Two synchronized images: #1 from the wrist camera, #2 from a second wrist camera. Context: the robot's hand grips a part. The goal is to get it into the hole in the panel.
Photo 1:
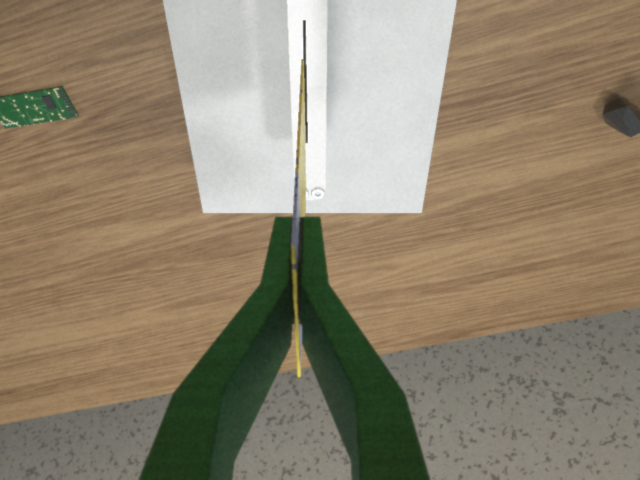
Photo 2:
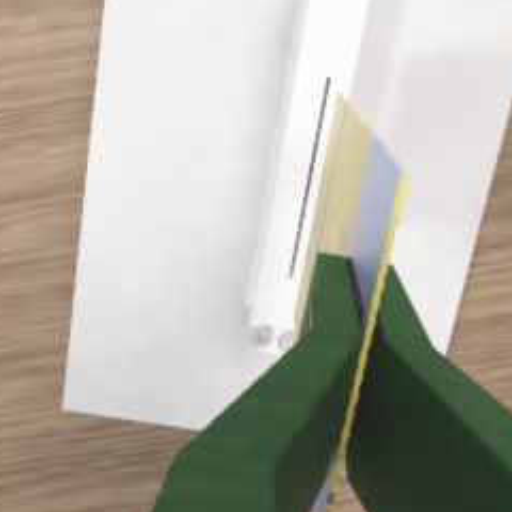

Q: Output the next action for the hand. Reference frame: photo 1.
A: It's lined up and straight, so push it straight in.
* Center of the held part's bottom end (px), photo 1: (304, 127)
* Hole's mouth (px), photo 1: (305, 86)
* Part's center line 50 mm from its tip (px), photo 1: (300, 223)
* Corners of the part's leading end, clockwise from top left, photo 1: (301, 62), (303, 62), (306, 183), (304, 183)
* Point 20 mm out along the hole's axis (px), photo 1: (304, 115)
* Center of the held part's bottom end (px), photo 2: (316, 209)
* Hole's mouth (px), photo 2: (309, 181)
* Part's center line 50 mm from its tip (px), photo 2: (335, 281)
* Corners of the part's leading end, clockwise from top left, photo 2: (336, 97), (340, 98), (297, 312), (293, 311)
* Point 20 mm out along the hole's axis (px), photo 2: (313, 199)
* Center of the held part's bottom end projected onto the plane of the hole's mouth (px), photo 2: (308, 182)
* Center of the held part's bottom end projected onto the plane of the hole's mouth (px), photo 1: (305, 86)
